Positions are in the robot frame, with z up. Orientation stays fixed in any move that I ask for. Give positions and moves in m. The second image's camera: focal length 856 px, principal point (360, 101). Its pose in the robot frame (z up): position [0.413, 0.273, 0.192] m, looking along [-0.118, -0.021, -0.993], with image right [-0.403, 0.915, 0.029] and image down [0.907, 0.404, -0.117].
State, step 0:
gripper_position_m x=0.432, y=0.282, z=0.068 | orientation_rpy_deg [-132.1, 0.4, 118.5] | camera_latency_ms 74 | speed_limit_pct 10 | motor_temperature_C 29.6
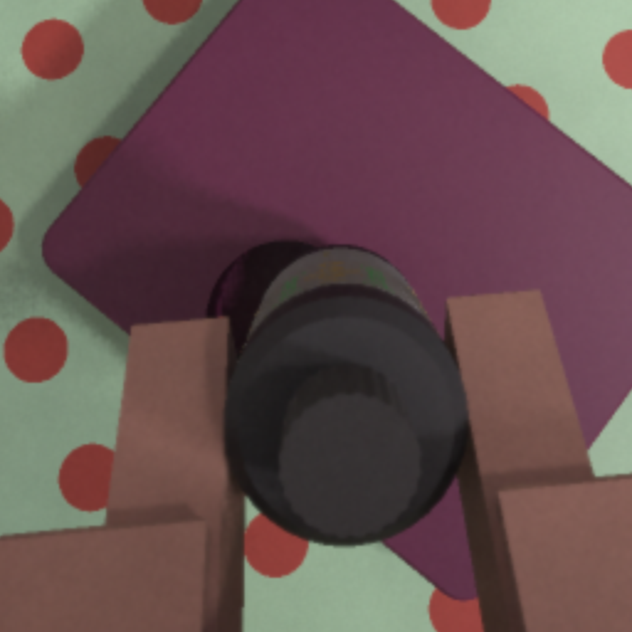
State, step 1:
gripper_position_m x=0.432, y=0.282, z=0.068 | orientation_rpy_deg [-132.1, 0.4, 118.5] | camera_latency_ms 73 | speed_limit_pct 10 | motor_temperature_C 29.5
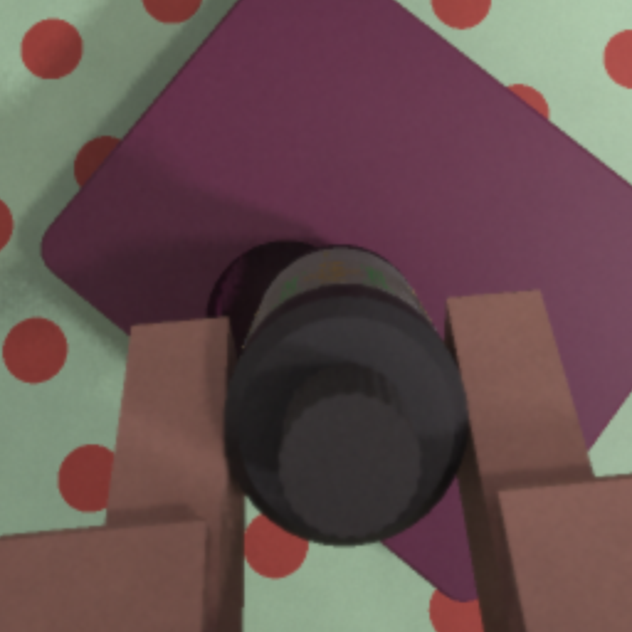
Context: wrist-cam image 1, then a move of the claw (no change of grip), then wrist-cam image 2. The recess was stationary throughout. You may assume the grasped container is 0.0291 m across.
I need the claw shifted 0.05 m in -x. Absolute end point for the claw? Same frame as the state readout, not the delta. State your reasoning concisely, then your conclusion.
Now at x=0.432, y=0.282, z=0.068
Move by x=-0.050, y=0.000, z=0.000
x: 0.432 - 0.050 = 0.382
y: 0.282 + 0.000 = 0.282
z: 0.068 + 0.000 = 0.068
Final answer: x=0.382, y=0.282, z=0.068
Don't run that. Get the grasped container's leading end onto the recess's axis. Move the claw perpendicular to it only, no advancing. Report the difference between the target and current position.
x=0.005, y=-0.009, z=0.000
